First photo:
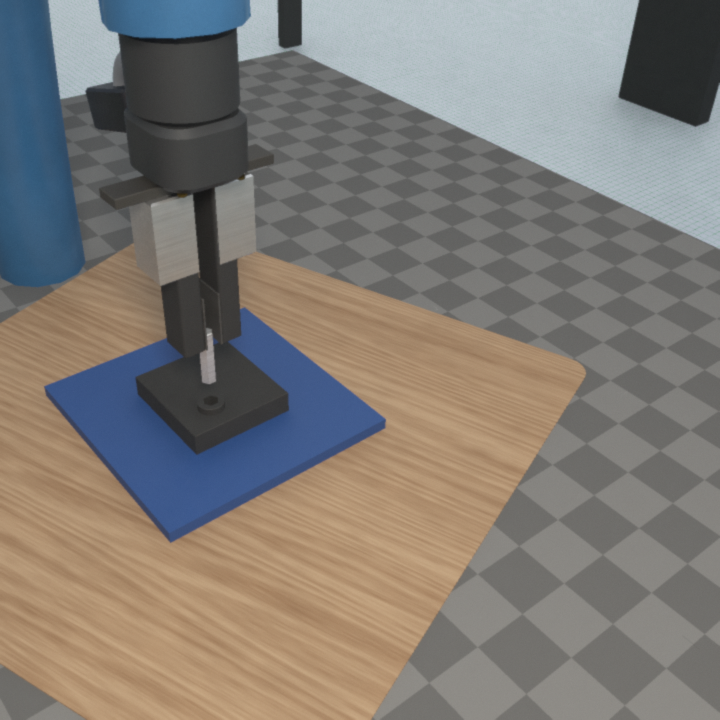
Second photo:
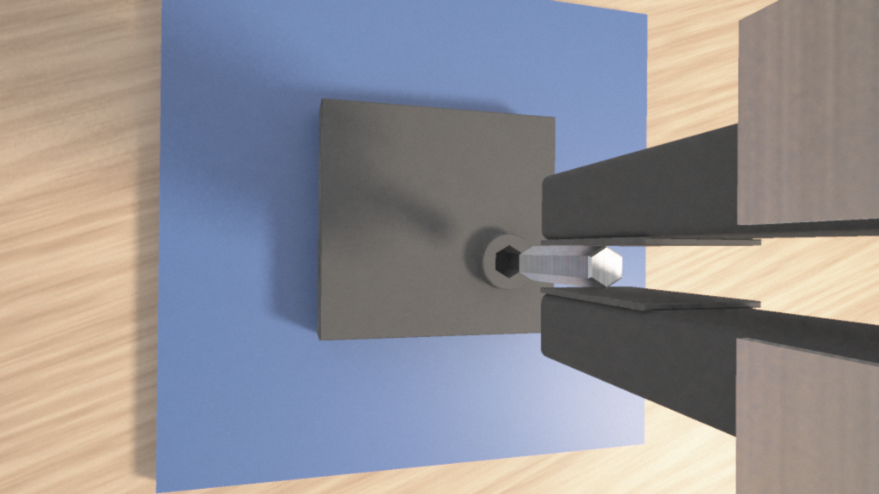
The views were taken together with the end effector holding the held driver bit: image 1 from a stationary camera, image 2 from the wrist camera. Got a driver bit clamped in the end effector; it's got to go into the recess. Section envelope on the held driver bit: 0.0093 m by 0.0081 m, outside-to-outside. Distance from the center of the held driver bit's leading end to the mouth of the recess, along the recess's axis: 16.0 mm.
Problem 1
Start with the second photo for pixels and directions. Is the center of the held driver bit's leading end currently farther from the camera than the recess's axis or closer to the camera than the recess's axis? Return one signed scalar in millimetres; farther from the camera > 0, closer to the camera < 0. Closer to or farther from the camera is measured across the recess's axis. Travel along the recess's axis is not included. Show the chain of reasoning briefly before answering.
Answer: The second photo: tip at (532, 263), recess at (509, 261)
The first photo: tip at (209, 380), recess at (210, 400)
Let g be the gap along the axis, d the offset away from the second photo's camera, and s the offset downward in the second photo
s ≈ 0.1 mm
In the second photo it looks 6.3 mm out along the axis: 0.39 g + 0.92 d = 6.3
In the first photo it looks 12.4 mm out along the axis: 0.77 g - 0.57 d - 0.28 s = 12.4
Solving: g = 16.1 mm, d = 0.0 mm
Final answer: 0.0

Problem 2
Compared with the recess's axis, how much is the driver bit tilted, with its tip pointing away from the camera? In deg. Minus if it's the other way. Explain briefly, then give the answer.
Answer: Tip at (532, 263)
30 mm back along its center line: (591, 266)
If it were straight, that would be at (591, 267)
The difference has a component of 0.3 px closer to the camera
At about 4.06 px/mm, that's 0.3 / 4.06 = 0.1 mm
Its rear end leans asin(0.1 / 30) = 0° that way
Final answer: 0

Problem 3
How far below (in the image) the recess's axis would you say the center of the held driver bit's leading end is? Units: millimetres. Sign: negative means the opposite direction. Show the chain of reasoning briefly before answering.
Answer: Tip at (532, 263), recess at (509, 261)
Gap along the axis ≈ 16.0 mm
Pushed straight in, it lands at (509, 261)
Its miss has a component of 0.2 px down in the image
Scale that way ≈ 3.32 px/mm
Offset = 0.2 / 3.32 = 0.1 mm
Final answer: 0.1
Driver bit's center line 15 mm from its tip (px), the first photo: (207, 360)
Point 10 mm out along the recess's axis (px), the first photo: (209, 387)
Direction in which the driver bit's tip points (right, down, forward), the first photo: [-0.04, 0.80, 0.60]
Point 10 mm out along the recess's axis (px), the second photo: (522, 262)
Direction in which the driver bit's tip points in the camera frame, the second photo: [-0.26, 0.01, 0.96]
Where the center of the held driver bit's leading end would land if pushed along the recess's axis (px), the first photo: (210, 400)
